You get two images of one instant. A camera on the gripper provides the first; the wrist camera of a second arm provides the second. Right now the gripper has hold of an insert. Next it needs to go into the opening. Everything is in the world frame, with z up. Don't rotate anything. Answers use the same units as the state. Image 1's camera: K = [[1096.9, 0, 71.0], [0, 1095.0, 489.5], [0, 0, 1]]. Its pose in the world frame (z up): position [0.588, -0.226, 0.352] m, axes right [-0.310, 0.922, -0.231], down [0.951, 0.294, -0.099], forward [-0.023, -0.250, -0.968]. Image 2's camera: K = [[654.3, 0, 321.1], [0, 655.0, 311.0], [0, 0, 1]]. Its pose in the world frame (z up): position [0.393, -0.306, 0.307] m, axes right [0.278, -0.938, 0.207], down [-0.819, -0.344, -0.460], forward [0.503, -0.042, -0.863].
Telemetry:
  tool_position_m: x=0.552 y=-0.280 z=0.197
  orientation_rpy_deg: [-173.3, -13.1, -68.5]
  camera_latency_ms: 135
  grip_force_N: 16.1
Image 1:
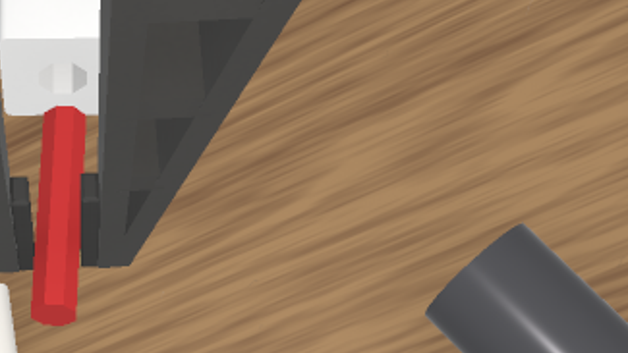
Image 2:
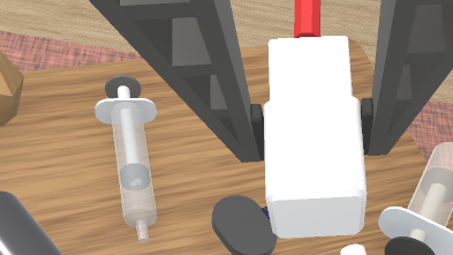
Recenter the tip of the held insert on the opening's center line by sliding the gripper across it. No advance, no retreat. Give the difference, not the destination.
x=0.000 y=0.000 z=0.000
